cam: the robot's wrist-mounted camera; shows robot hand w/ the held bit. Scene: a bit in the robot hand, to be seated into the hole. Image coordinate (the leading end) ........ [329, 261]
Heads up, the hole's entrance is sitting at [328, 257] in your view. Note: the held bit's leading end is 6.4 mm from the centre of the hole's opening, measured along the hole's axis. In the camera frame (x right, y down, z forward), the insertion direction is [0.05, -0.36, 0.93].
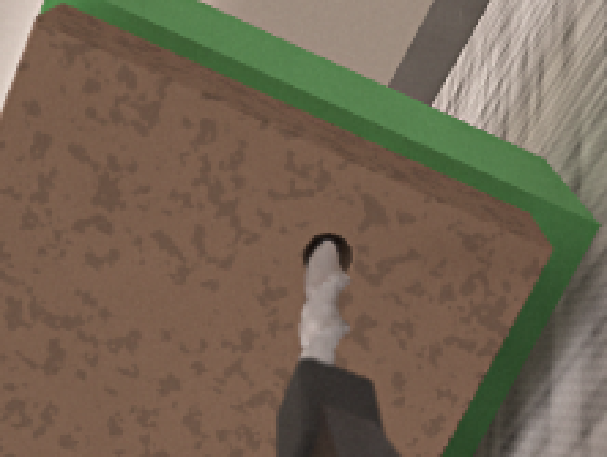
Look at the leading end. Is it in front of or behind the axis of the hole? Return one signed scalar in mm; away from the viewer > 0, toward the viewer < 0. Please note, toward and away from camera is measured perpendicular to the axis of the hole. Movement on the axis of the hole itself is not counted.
-1.3
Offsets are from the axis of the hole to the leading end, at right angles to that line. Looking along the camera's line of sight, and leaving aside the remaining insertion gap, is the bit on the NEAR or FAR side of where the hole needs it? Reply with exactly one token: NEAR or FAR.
NEAR
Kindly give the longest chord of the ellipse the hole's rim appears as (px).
49 px
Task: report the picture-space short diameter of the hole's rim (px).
47 px
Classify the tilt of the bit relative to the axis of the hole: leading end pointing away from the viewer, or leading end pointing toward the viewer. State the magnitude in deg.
toward, 5.3°
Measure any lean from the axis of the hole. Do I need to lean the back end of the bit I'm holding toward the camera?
Yes.
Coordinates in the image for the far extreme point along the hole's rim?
[329, 280]
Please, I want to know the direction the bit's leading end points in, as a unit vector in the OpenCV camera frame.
[0.09, -0.44, 0.89]
